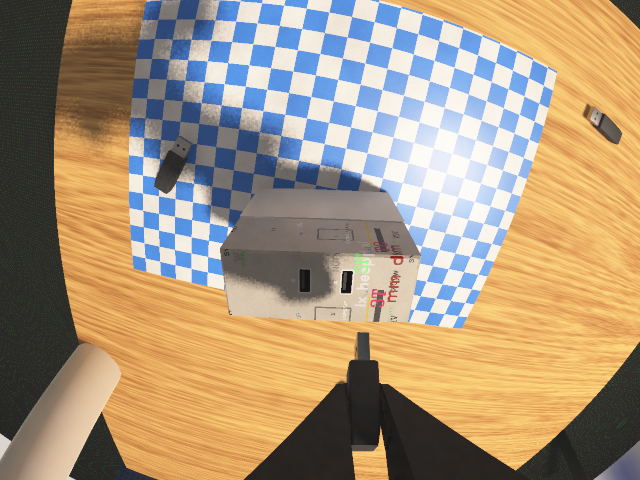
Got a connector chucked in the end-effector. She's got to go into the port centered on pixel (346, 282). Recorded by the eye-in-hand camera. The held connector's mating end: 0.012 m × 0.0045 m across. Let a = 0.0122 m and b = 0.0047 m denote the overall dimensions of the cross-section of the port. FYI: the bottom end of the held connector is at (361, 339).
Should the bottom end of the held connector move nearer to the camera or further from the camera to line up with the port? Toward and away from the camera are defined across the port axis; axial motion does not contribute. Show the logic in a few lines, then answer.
Tip at (361, 339), port at (346, 282)
Gap along the axis ≈ 31.6 mm
Pushed straight in, it lands at (356, 293)
Its miss has a component of 12.1 px further from the camera
Scale that way ≈ 1.81 px/mm
Offset = 12.1 / 1.81 = 6.7 mm
Answer: Nearer
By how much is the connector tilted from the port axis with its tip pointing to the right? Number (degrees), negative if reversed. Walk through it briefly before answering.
Tip at (361, 339)
30 mm back along its center line: (362, 413)
If it were straight, that would be at (367, 401)
The difference has a component of 6.3 px to the left
At about 3.05 px/mm, that's 6.3 / 3.05 = 2.1 mm
Its back end leans asin(2.1 / 30) = 4° that way, so its tip points to the right
Answer: 4
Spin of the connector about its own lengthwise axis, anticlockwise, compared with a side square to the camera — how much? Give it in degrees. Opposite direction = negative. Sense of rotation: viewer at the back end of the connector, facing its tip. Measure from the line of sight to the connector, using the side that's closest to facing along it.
-7
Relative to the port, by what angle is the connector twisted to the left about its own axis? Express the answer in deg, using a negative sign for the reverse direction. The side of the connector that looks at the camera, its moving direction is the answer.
0
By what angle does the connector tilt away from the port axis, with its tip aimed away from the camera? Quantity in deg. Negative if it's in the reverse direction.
-17
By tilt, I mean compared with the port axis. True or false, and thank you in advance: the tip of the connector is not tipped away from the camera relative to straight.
True
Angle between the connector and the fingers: 30°
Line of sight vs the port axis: 33°
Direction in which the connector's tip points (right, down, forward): [0.05, -0.69, 0.72]
